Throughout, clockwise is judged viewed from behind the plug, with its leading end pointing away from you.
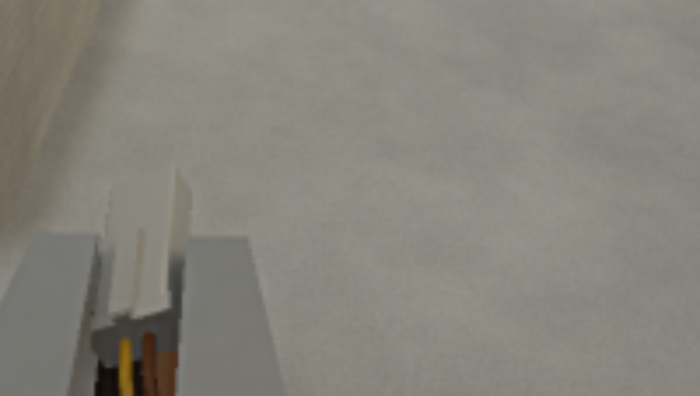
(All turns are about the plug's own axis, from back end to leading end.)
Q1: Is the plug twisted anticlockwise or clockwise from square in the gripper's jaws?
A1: Anticlockwise
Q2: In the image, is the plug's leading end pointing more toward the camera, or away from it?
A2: Away
